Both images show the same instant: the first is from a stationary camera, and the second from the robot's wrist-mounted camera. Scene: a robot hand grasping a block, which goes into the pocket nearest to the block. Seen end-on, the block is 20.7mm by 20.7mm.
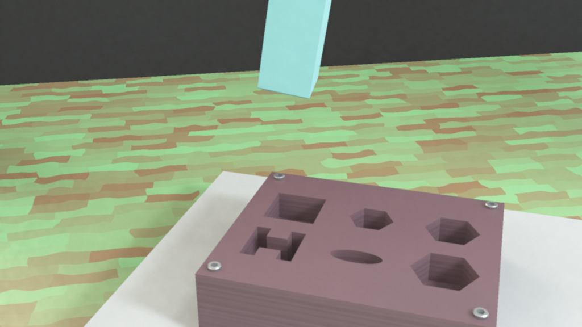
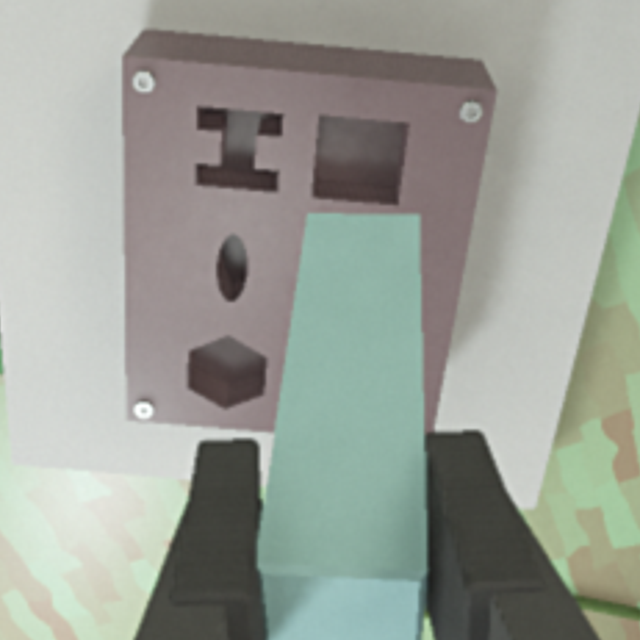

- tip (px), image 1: [288, 84]
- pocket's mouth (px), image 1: [295, 207]
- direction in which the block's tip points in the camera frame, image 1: [-0.14, 0.85, 0.50]
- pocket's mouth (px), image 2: [359, 161]
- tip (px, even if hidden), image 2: [363, 256]
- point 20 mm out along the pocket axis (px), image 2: [360, 193]
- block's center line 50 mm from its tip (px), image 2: [351, 455]
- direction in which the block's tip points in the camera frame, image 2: [0.08, -0.60, 0.80]
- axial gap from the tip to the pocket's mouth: 56.5 mm
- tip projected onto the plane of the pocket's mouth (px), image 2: [358, 150]
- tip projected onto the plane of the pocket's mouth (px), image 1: [288, 207]
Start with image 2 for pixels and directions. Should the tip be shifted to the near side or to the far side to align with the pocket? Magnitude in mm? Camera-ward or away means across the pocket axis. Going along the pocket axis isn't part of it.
far side, 2.8 mm
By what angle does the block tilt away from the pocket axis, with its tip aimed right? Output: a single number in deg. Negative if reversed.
4
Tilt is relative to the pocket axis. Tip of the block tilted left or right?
Right
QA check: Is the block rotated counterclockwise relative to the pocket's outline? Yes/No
Yes
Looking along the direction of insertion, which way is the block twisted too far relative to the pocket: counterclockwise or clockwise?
counterclockwise
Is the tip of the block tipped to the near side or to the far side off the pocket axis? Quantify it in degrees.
near side, 9°
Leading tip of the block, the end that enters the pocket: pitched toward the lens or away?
Toward the lens
